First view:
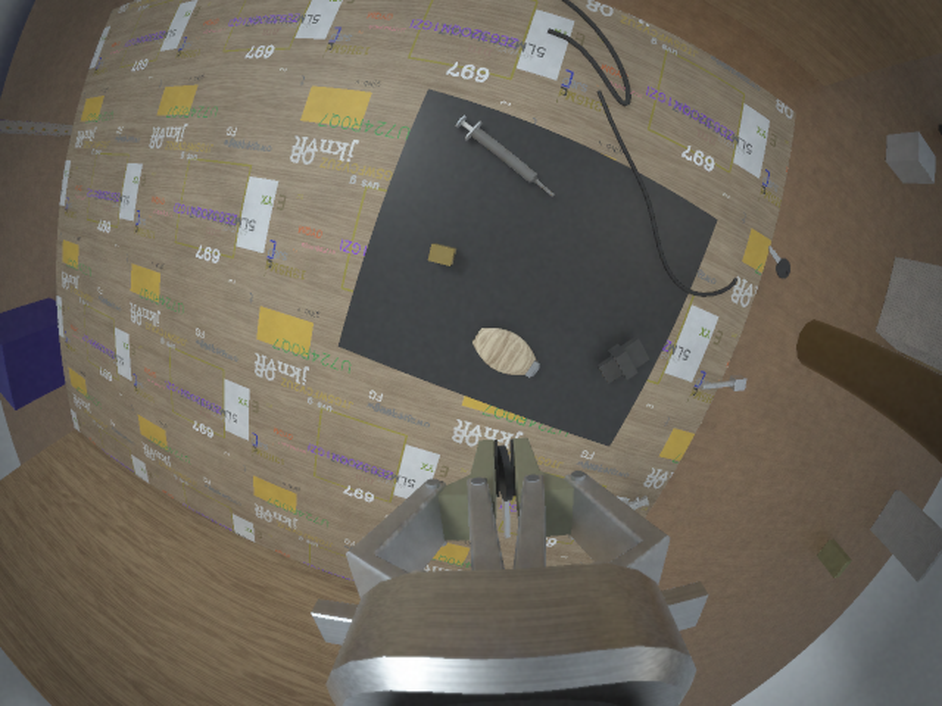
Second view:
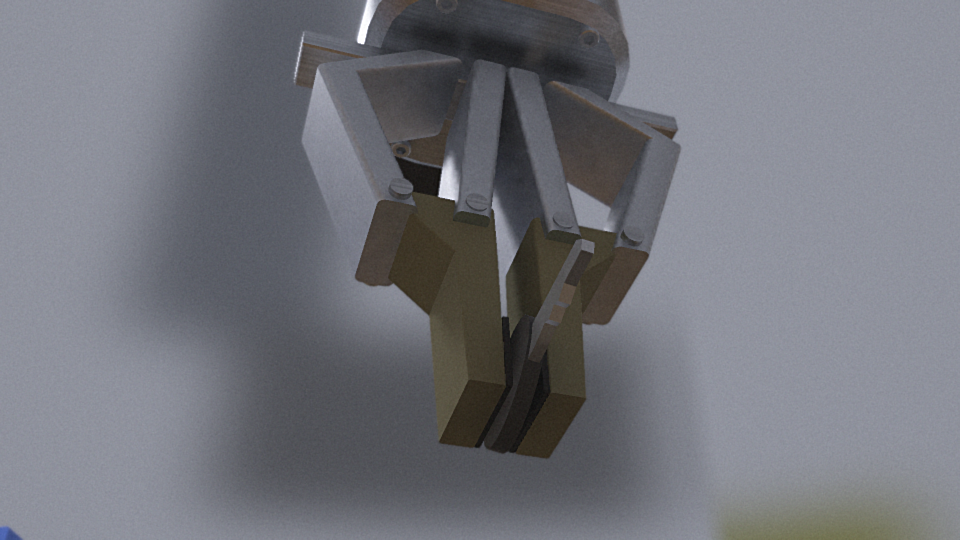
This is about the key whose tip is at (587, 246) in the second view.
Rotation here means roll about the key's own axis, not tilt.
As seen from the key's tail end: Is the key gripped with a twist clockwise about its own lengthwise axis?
No
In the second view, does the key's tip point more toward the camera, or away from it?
Toward
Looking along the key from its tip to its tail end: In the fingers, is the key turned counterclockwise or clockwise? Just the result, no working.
Clockwise
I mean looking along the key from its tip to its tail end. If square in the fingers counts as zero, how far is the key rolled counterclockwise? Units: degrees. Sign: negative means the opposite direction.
-10
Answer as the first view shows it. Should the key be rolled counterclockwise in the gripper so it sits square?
No
